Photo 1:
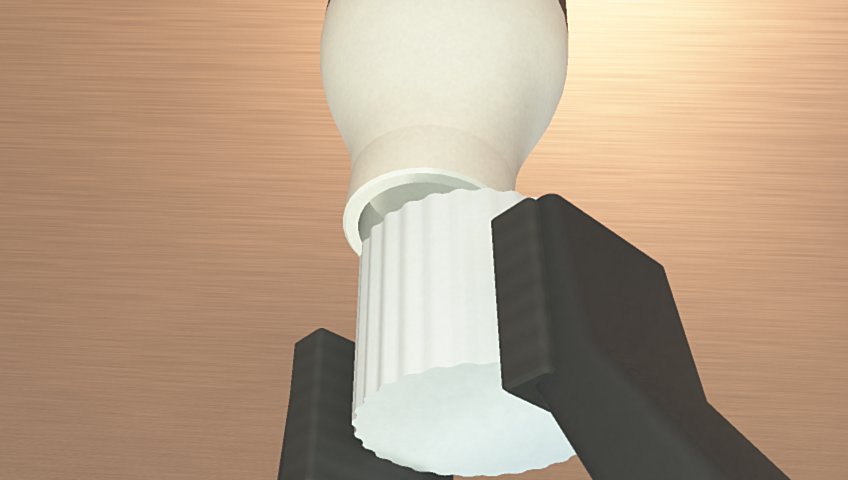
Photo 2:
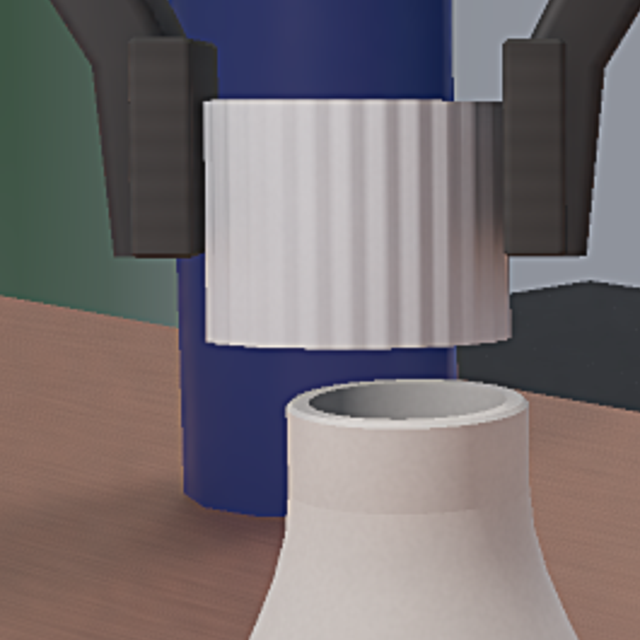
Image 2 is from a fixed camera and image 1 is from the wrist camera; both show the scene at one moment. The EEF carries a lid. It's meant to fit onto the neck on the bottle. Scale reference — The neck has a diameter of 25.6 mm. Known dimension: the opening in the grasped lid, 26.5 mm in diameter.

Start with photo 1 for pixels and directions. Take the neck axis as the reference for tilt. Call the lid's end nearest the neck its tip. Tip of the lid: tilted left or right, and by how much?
Left by 4°
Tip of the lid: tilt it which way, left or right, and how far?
4° to the right
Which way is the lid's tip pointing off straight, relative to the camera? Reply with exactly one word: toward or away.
toward
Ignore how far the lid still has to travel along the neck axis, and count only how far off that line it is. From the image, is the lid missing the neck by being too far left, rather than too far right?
No
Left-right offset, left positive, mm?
-6.8 mm
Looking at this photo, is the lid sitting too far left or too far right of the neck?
It's sitting too far right.
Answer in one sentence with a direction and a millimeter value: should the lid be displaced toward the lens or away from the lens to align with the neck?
It should be displaced 1.0 mm away from the lens.
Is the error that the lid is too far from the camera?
No
